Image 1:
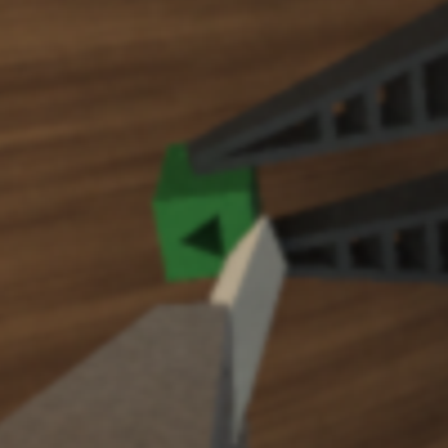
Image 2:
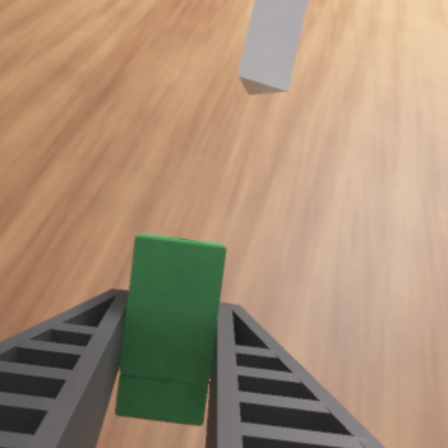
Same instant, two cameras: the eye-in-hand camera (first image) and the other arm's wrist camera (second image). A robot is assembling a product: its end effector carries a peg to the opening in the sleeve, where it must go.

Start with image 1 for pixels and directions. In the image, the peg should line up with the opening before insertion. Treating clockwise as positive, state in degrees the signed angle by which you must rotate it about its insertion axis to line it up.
+13°
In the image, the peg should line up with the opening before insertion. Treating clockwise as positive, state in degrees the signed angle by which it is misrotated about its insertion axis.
-13°
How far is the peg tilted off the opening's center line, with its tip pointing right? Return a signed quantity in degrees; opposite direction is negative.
7
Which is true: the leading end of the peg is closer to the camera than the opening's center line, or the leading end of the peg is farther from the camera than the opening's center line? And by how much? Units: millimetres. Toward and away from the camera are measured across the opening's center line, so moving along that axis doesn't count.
Closer, 12.2 mm
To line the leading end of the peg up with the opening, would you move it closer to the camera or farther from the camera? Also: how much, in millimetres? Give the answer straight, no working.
Farther, 12.2 mm
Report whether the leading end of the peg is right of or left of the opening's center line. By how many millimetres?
Right, 9.2 mm
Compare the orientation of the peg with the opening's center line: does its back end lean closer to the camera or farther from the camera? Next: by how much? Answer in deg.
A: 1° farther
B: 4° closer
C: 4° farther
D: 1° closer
B
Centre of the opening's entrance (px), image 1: (207, 238)
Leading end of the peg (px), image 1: (260, 245)
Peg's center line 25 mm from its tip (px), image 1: (237, 308)
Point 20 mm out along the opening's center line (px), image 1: (201, 286)
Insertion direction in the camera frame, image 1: [-0.04, -0.20, 0.98]
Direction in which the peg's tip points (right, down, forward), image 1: [0.08, -0.12, 0.99]
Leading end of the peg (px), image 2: (258, 87)
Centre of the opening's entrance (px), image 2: (182, 239)
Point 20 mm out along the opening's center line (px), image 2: (195, 135)
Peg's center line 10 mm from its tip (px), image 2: (270, 30)
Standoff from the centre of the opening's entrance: 27.8 mm
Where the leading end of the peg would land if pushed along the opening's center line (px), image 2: (236, 248)
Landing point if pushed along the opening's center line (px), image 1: (260, 182)
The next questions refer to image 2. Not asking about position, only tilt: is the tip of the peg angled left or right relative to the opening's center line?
Left
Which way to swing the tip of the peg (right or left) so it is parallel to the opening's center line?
Right
